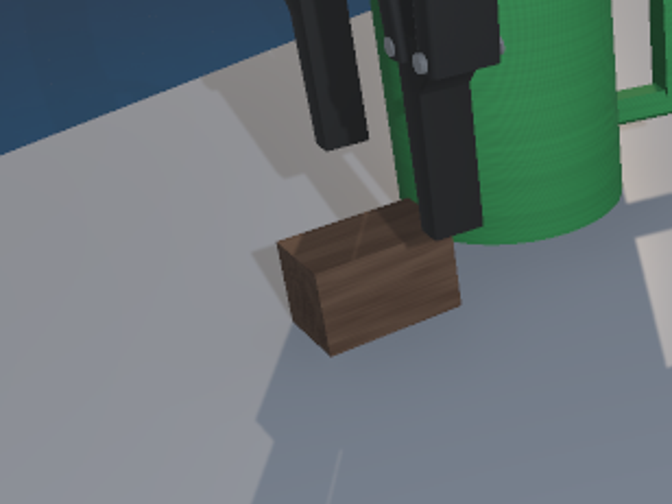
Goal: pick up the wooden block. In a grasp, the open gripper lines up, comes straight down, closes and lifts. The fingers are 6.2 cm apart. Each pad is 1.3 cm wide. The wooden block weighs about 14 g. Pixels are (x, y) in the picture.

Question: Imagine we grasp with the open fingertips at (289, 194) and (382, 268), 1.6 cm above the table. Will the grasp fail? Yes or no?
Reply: Yes
